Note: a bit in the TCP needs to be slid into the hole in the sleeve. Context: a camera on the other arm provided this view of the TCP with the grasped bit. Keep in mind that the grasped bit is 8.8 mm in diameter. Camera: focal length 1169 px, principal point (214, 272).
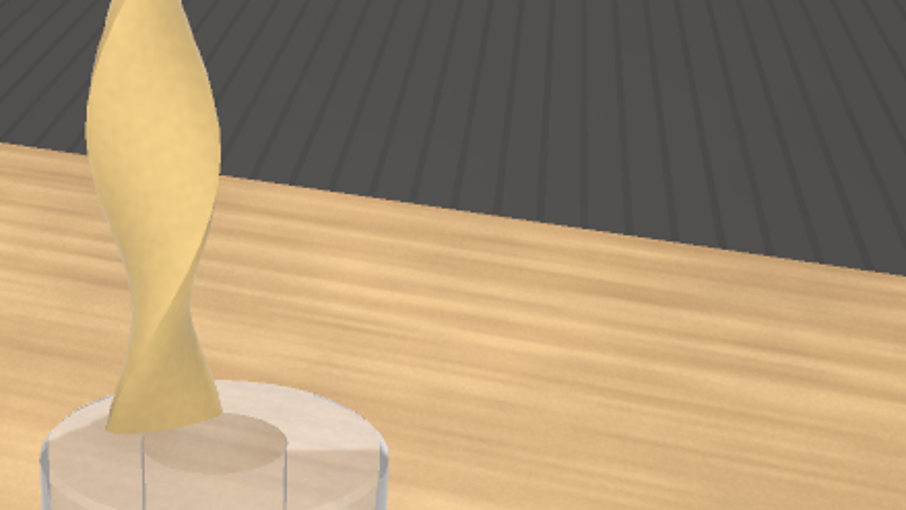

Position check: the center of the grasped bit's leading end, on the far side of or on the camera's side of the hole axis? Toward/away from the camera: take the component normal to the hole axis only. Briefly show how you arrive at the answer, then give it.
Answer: Leading end at (165, 420), hole at (214, 441)
Gap along the axis ≈ 0.4 mm
Pushed straight in, it lands at (165, 425)
Its miss has a component of 16.0 px away from the camera
Scale that way ≈ 6.11 px/mm
Offset = 16.0 / 6.11 = 2.6 mm
=> far side
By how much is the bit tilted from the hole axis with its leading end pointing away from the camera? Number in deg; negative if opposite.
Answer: -7
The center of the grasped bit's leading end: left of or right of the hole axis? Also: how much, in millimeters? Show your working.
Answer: Leading end at (165, 420), hole at (214, 441)
Gap along the axis ≈ 0.4 mm
Pushed straight in, it lands at (165, 425)
Its miss has a component of 48.5 px left
Scale that way ≈ 14.86 px/mm
Offset = 48.5 / 14.86 = 3.3 mm
=> left, 3.3 mm
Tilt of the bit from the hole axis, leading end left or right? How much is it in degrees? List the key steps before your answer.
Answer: Leading end at (165, 420)
20 mm back along its center line: (152, 125)
If it were straight, that would be at (162, 128)
The difference has a component of 10.1 px left
At about 15.53 px/mm, that's 10.1 / 15.53 = 0.7 mm
Its rear end leans asin(0.7 / 20) = 2° that way, so its leading end points right
=> right, 2°
